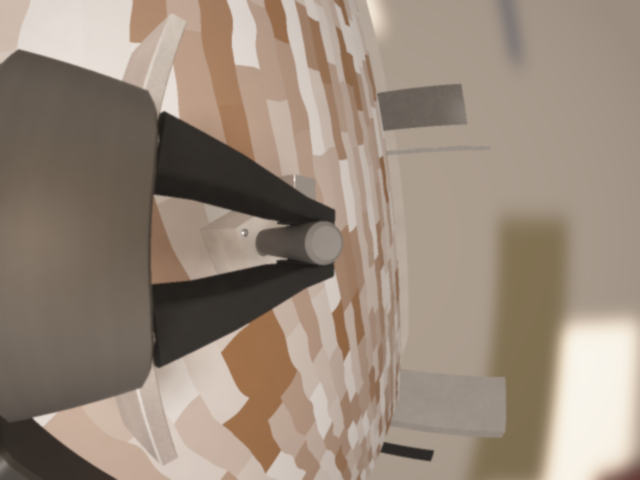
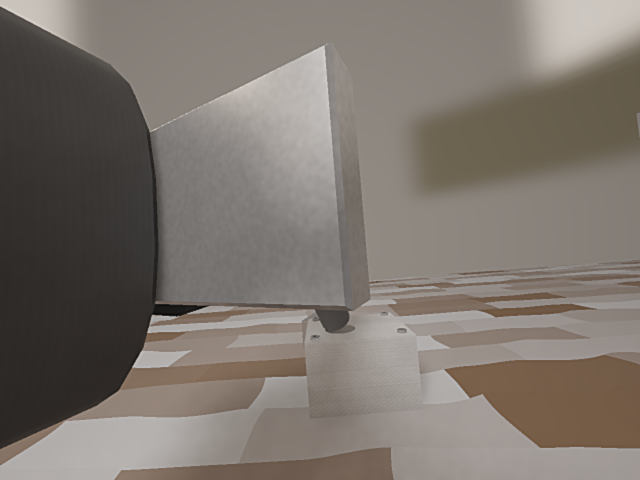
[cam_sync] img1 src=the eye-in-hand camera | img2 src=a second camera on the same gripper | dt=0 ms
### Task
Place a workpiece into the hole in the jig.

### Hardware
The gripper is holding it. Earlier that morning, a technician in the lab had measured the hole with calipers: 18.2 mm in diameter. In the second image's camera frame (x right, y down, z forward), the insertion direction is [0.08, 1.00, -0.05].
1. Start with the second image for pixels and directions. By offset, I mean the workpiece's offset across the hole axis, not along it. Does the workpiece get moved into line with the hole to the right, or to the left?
right

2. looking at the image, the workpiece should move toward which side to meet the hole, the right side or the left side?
the right side

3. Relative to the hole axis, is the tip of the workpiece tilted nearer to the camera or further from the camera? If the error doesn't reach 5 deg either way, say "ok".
further

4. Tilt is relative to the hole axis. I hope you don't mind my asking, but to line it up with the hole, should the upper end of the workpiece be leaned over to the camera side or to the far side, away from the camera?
Far side

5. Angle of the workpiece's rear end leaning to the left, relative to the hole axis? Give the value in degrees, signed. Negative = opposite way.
13.5

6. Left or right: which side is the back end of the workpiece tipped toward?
Left
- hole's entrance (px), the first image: (263, 243)
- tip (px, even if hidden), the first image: (267, 241)
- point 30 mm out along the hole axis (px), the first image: (300, 244)
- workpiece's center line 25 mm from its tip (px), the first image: (279, 242)
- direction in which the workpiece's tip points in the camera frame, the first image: [-0.47, 0.00, 0.88]
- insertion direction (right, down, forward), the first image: [-0.88, -0.01, 0.47]
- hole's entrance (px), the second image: (340, 328)
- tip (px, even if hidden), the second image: (336, 321)
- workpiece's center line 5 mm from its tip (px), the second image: (333, 315)
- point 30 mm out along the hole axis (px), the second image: (336, 278)
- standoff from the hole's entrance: 5 mm
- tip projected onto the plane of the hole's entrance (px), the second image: (337, 329)
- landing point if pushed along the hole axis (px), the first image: (261, 241)

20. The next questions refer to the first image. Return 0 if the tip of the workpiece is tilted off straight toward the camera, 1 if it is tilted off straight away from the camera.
1
